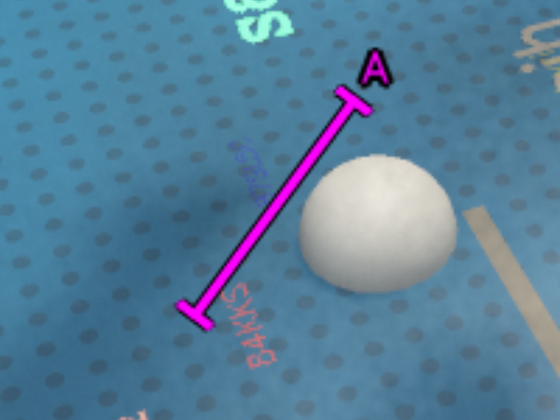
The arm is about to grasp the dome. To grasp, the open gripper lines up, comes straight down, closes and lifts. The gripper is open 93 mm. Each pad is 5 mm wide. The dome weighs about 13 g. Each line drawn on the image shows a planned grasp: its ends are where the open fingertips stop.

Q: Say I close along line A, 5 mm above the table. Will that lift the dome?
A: No
